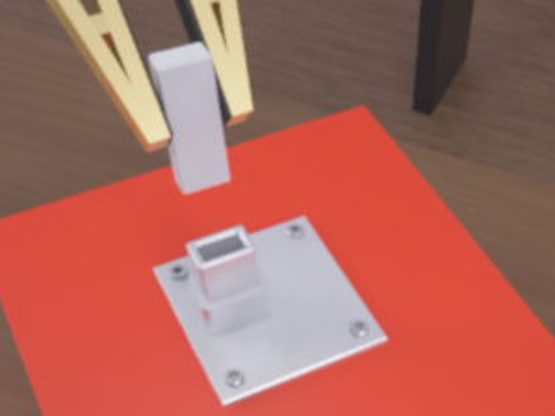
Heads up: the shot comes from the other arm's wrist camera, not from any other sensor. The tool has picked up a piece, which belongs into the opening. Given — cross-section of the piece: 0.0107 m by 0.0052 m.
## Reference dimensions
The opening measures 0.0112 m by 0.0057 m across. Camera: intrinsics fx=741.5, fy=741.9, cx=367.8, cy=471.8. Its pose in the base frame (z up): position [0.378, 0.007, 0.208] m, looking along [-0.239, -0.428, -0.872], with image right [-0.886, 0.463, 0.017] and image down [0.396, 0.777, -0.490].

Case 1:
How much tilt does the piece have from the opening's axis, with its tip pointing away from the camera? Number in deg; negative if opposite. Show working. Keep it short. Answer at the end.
If it were straight, the piece would be seen about 51° from end-on
It's seen about 53° from end-on
Its top leans 53 - 51 = 2° away from the camera, so its tip points towards the camera
So: -2
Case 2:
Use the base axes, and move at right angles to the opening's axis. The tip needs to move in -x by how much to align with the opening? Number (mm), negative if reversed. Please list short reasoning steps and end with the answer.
Move right ≈ 0.9 mm, along [-0.97, 0.23, 0.00]
Move away from the camera ≈ 0.7 mm, along [-0.23, -0.97, 0.00]
x: 0.9 × -0.97 + 0.7 × -0.23 = -1.0 mm
So: 1.0
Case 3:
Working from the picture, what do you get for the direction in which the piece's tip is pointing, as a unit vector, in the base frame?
[0.03, 0.02, -1.00]
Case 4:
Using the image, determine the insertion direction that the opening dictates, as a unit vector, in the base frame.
[0.00, 0.00, -1.00]
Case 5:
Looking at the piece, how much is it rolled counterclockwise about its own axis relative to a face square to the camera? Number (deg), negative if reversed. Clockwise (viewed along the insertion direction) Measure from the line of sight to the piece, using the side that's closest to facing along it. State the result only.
14
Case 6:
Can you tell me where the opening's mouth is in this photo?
[220, 245]
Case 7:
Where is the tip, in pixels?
[203, 182]
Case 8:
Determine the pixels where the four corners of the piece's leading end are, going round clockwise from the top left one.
[178, 182], [220, 170], [228, 182], [185, 194]
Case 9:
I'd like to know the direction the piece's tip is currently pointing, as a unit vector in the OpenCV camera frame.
[-0.03, 0.51, 0.86]
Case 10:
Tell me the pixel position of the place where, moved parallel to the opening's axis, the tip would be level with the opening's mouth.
[217, 248]
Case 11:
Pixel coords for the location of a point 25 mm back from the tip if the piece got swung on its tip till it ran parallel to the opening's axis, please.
[179, 72]
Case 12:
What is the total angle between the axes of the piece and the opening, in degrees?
2°
